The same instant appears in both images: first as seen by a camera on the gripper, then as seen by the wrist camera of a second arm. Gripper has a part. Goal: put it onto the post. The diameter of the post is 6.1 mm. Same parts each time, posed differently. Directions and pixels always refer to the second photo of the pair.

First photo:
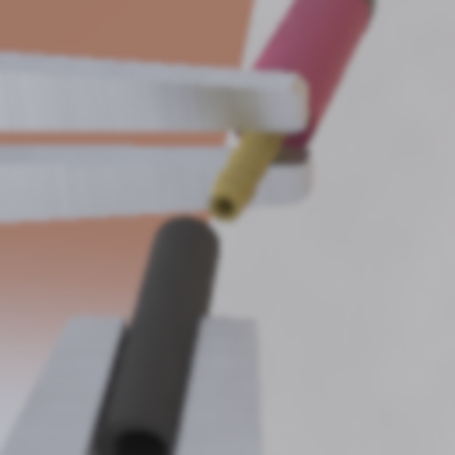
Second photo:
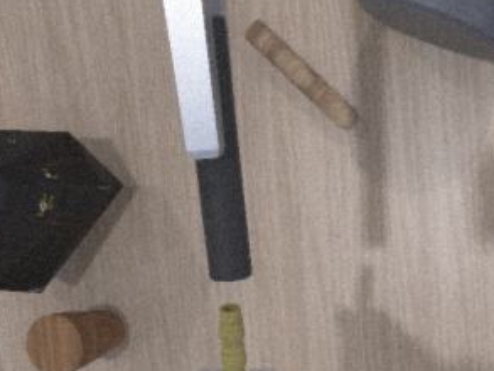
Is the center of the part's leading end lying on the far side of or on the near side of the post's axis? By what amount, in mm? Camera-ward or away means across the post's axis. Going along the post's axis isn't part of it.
Near side, 3.1 mm

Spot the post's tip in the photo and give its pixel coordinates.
(229, 308)

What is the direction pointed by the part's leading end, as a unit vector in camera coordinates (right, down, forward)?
[0.07, 0.95, 0.31]

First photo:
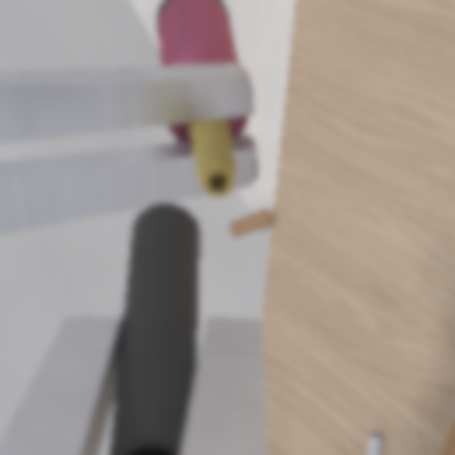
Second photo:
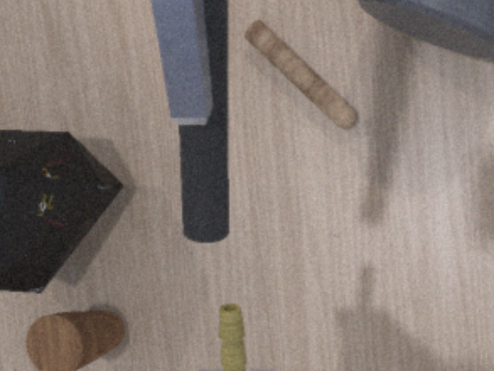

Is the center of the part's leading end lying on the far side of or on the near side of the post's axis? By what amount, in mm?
Near side, 7.6 mm

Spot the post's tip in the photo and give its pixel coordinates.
(229, 308)

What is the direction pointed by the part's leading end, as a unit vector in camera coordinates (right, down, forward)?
[-0.07, 0.84, 0.54]
